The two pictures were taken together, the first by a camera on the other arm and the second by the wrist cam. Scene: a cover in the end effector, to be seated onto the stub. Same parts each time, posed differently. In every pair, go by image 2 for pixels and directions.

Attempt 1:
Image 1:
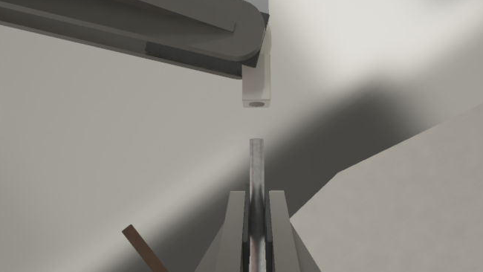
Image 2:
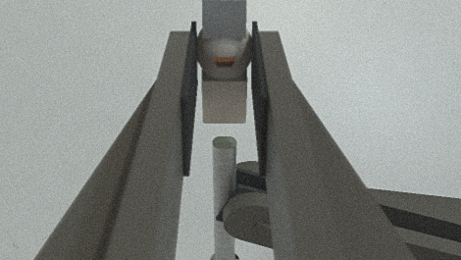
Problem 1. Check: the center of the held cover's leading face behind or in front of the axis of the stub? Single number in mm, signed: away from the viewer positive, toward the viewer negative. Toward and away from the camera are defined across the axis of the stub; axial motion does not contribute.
0.0

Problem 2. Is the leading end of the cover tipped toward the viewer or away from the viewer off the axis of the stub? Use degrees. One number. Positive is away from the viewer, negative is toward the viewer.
0

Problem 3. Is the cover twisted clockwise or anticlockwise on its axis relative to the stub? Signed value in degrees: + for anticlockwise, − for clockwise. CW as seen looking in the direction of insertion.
0
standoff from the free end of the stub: 10.6 mm

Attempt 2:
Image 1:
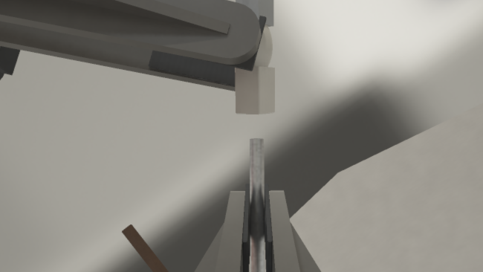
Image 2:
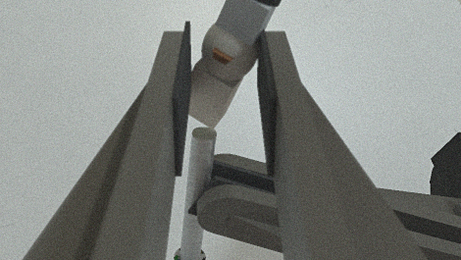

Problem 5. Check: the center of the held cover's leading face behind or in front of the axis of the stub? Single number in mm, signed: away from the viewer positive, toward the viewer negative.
-0.5

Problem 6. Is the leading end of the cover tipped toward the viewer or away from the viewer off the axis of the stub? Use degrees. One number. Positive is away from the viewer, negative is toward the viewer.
-2

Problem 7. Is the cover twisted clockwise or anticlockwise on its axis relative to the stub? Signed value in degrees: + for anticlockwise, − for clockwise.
-30
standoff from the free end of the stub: 8.1 mm

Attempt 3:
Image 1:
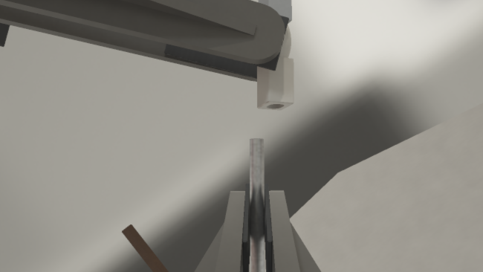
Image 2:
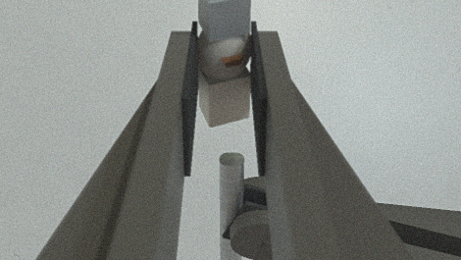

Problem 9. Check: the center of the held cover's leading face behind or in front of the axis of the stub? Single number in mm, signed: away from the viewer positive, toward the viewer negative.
+5.6

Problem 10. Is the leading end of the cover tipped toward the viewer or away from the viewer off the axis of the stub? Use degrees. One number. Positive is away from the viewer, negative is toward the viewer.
0

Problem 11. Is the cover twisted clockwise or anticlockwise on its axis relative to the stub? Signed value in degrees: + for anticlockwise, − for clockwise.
+20
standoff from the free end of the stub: 10.3 mm

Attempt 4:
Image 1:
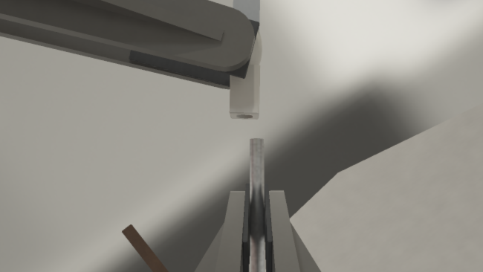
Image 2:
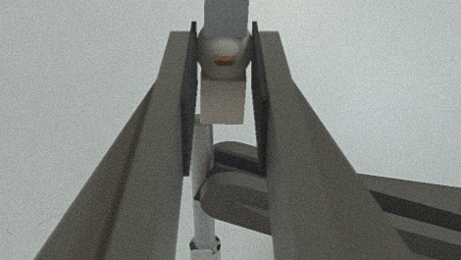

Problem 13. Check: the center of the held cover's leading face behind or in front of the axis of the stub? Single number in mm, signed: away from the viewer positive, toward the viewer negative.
-3.7

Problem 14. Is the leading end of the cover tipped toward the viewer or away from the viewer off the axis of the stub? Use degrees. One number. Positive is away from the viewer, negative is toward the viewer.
-1

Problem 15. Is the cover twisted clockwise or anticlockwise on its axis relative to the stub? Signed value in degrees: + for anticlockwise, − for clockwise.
+1
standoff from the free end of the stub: 5.9 mm

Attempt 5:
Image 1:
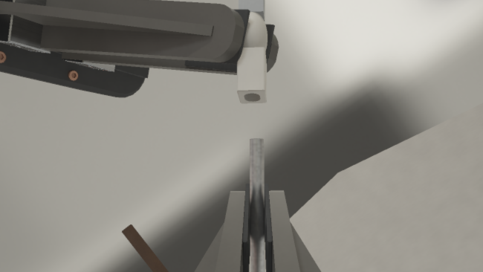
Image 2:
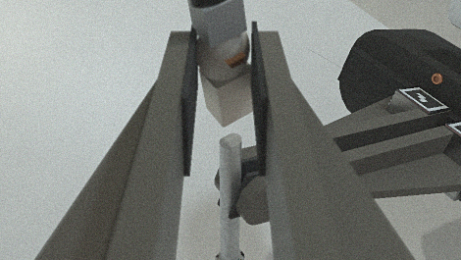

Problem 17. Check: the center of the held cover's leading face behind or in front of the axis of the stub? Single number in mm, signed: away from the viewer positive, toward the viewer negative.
-1.3

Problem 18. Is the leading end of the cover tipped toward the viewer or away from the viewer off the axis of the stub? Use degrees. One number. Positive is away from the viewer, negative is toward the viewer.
+4

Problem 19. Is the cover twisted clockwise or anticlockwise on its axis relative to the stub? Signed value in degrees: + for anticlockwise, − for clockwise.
-4
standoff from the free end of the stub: 12.7 mm

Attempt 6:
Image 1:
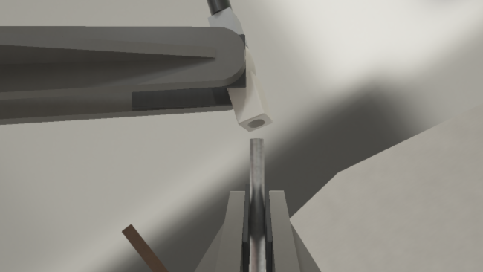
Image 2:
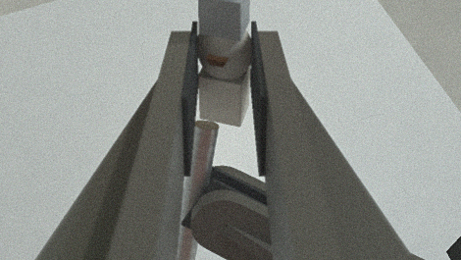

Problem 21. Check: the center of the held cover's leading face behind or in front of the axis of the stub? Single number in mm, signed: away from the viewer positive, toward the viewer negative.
+0.3

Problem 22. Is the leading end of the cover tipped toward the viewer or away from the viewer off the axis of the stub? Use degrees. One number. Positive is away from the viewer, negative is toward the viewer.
+17

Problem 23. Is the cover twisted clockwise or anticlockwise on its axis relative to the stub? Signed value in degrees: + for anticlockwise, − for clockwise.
-17
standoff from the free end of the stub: 4.2 mm
